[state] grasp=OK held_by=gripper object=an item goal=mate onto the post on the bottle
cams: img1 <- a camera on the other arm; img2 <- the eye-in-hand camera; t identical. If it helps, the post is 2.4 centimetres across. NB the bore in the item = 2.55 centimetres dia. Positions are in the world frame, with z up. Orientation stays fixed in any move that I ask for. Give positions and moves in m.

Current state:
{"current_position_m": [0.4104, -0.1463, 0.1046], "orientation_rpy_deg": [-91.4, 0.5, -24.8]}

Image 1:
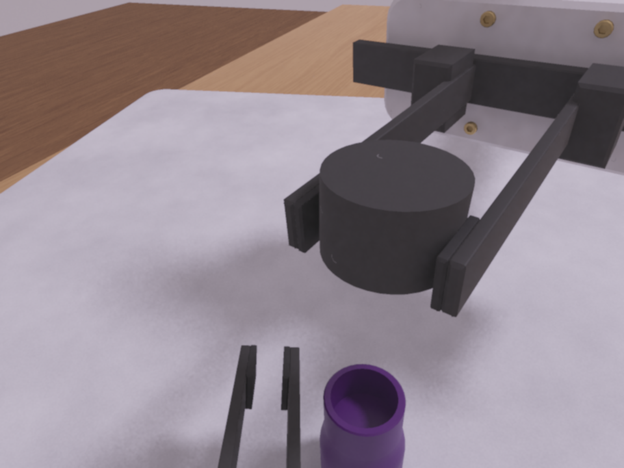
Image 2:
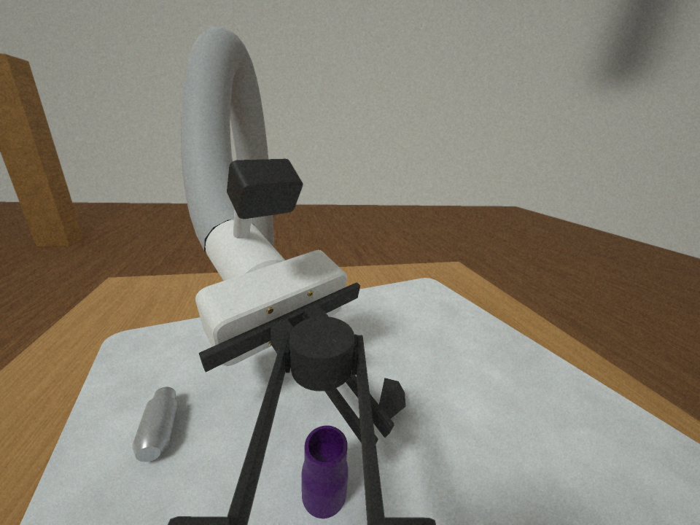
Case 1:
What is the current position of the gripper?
[0.4104, -0.1463, 0.1046]

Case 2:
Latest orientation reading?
[-91.4, 0.5, -24.8]

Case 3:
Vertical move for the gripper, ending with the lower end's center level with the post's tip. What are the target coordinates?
[0.4104, -0.1463, 0.0487]
